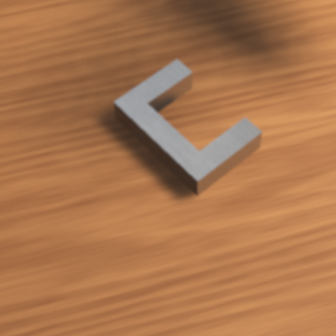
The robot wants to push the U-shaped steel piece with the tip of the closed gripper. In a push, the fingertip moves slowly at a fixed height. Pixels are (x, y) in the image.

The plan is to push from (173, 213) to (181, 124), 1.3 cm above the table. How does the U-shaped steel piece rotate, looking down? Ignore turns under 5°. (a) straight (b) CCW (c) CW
b
